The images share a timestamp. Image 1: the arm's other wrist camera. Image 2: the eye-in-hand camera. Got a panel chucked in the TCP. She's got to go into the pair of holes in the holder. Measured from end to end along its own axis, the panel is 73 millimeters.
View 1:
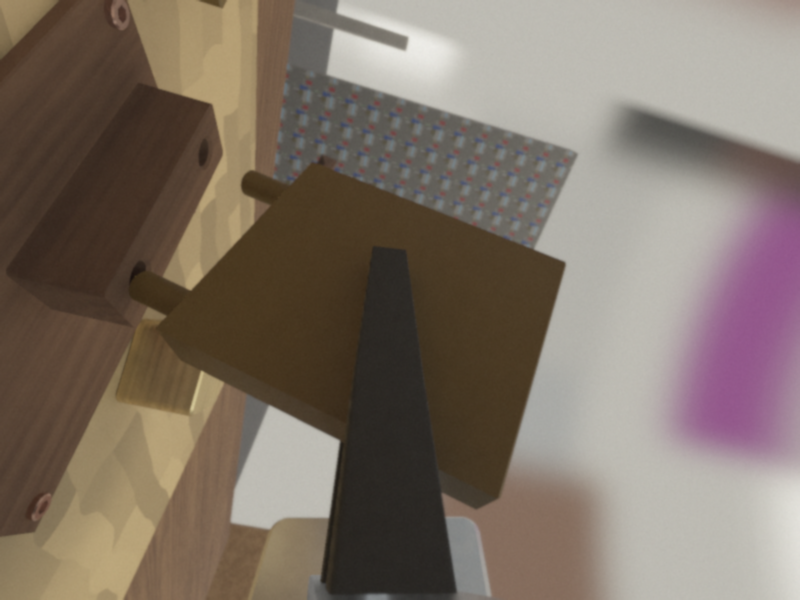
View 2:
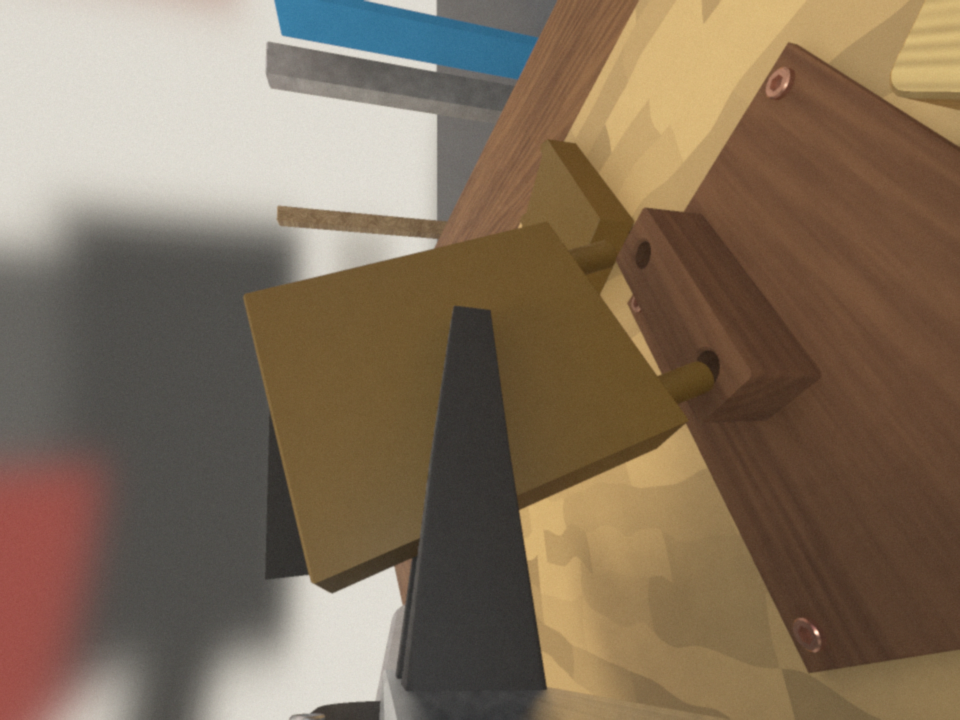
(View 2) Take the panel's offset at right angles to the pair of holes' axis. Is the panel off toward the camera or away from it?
toward

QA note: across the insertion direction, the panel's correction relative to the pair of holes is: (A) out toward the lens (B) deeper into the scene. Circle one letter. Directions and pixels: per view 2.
B

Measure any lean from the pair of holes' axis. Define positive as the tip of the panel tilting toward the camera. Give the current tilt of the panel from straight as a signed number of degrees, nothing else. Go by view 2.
-5.4

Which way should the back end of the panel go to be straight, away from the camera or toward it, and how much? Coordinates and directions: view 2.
Away from the camera, 5.4 degrees.

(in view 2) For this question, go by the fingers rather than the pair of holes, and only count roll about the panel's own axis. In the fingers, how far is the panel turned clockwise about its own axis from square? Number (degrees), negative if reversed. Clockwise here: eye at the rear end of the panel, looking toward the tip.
-1.2

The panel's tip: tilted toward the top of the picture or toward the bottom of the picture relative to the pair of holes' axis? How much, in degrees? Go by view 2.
17.4° up

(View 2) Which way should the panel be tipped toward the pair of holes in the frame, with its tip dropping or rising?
dropping

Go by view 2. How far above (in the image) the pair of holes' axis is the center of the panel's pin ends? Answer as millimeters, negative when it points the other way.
-1

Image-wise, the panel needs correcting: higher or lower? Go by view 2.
Higher

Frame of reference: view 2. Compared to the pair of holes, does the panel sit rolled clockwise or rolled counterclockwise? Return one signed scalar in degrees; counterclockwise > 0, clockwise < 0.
-5.7

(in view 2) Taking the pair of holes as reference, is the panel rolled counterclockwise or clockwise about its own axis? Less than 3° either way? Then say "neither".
clockwise
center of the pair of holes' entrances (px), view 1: [176, 209]
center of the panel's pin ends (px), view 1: [199, 227]
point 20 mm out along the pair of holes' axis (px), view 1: [270, 234]
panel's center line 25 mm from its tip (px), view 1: [302, 273]
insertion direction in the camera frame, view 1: [-0.96, -0.24, -0.12]
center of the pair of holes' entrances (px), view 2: [669, 305]
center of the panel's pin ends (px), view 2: [652, 309]
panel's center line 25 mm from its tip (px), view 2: [546, 345]
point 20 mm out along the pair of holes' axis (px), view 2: [584, 300]
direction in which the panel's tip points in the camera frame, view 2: [0.91, -0.30, 0.30]
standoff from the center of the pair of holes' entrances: 6 mm
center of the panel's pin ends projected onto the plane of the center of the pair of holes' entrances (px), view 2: [675, 311]
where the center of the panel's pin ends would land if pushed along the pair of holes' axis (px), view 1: [172, 221]

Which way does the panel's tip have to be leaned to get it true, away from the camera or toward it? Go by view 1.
Toward

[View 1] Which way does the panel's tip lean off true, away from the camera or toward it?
Away
